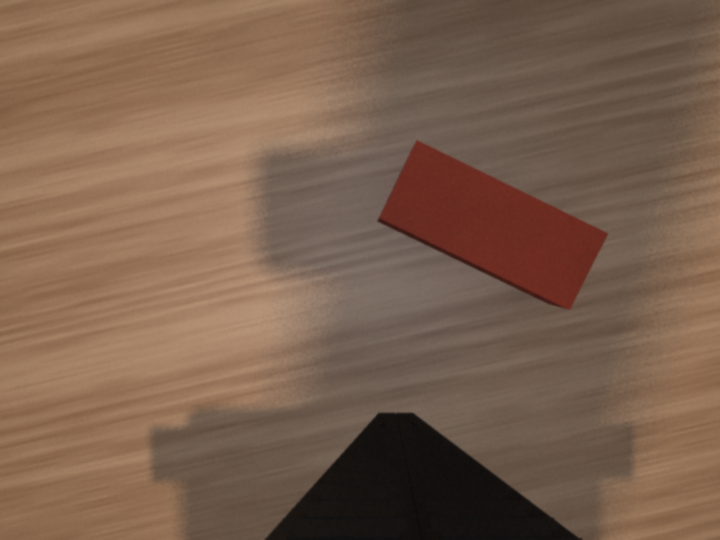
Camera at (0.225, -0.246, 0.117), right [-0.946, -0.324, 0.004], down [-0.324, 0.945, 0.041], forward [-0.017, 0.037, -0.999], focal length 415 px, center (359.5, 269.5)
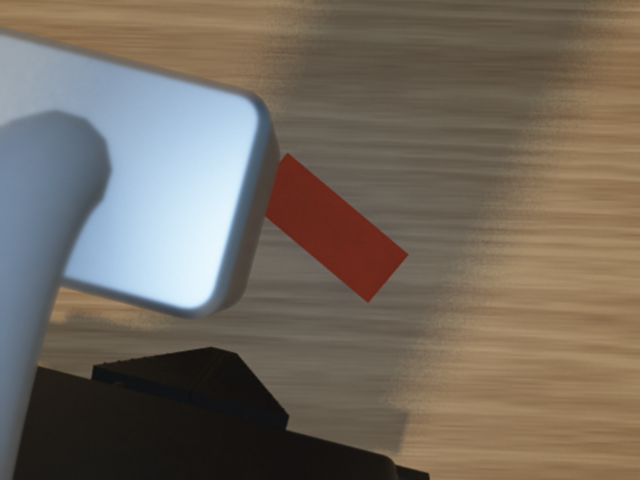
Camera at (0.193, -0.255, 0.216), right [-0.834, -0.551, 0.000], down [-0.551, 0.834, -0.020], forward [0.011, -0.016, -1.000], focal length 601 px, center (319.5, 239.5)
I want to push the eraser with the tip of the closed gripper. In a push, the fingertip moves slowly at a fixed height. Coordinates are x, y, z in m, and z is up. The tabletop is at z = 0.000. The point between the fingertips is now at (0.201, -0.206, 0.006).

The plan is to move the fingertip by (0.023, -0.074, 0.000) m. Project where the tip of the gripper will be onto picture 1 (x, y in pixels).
(405, 131)

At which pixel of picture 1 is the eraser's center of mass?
(486, 227)

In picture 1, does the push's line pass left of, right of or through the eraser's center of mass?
Left of it

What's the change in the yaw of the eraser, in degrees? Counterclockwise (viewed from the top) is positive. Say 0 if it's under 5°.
-40

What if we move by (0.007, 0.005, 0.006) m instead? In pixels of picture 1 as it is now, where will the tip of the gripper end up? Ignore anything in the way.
(366, 436)
